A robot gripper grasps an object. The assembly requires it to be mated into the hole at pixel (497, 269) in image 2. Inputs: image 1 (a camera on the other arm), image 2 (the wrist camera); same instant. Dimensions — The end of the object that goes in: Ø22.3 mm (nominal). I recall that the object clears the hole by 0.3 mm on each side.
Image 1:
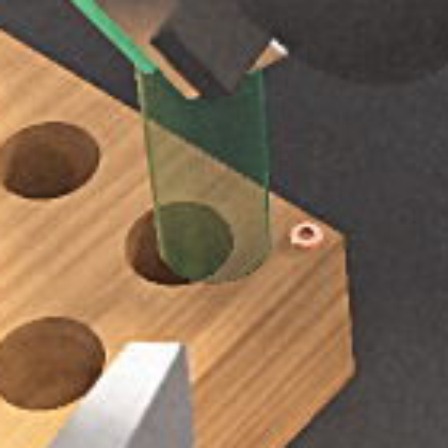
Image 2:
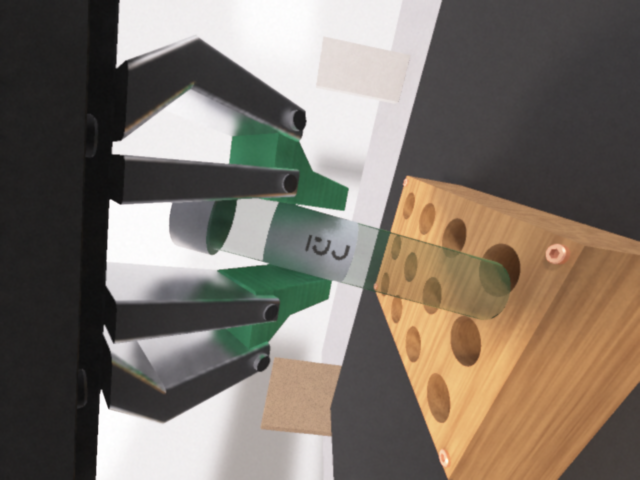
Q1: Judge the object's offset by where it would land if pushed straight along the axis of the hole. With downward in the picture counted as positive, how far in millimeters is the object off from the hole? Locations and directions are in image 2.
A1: +8.8 mm

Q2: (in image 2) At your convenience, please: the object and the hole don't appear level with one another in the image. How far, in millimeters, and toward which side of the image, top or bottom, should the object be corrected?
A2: Toward the top, 8.8 mm

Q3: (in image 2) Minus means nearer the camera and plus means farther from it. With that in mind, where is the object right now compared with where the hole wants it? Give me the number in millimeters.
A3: -12.5 mm

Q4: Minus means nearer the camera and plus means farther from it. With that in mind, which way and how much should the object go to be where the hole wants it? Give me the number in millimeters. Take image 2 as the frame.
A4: +12.5 mm

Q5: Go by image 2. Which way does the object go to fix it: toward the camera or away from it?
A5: Away from the camera, 12.5 mm.

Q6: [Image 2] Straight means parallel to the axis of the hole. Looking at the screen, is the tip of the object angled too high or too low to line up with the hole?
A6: Too low

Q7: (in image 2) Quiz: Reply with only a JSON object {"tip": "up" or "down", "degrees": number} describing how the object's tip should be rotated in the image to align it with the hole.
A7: {"tip": "up", "degrees": 6}

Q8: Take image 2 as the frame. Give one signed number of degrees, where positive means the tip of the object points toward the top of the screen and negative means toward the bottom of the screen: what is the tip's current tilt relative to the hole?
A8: -6
